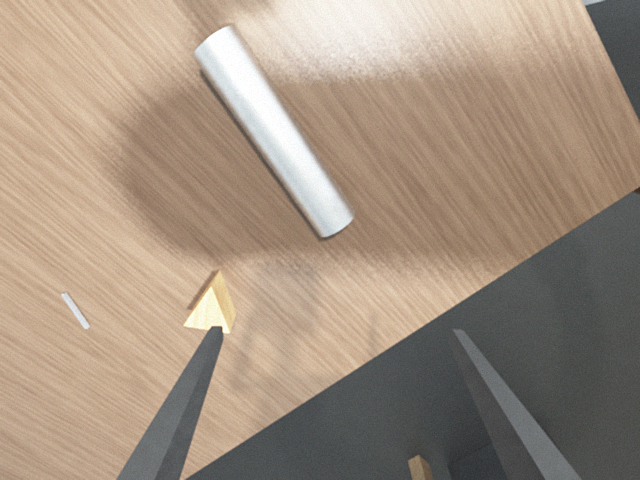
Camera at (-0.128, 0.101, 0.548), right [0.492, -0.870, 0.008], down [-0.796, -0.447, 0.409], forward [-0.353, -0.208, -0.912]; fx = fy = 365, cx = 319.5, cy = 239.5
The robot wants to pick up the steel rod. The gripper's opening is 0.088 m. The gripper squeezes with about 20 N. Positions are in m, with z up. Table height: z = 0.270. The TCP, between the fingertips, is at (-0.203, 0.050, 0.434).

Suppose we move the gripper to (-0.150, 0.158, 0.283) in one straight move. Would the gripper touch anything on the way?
No

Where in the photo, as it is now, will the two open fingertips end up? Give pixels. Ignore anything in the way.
(155, 59) and (291, 63)
